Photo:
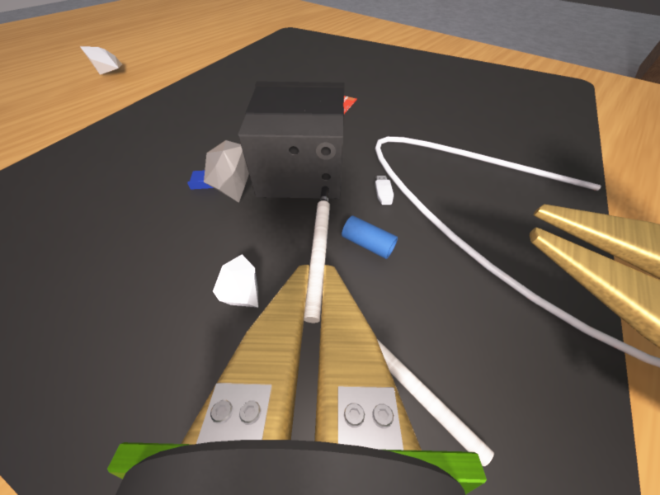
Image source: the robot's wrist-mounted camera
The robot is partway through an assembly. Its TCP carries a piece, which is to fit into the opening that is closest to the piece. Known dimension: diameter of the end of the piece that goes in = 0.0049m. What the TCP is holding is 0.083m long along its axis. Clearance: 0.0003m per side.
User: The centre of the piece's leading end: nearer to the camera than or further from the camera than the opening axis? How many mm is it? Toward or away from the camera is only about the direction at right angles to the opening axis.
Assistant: nearer, 0.1 mm
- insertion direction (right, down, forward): [0.02, -0.80, 0.60]
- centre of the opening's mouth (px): (326, 177)
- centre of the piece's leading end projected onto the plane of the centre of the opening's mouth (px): (325, 176)
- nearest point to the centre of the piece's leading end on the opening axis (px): (325, 189)
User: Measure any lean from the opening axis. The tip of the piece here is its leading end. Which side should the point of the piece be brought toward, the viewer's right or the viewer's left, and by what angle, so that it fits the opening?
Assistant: The viewer's left, 2°
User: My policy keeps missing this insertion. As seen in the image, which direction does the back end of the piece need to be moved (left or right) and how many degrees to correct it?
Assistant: Right, 2 degrees
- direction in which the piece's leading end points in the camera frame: [0.06, -0.81, 0.58]
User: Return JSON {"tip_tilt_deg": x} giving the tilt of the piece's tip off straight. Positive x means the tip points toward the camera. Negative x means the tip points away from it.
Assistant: {"tip_tilt_deg": 2}
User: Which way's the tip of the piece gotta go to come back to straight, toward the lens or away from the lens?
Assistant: Away
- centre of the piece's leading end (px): (325, 188)
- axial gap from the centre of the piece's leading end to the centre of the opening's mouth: 11.4 mm
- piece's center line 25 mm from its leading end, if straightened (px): (323, 219)
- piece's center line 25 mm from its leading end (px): (322, 219)
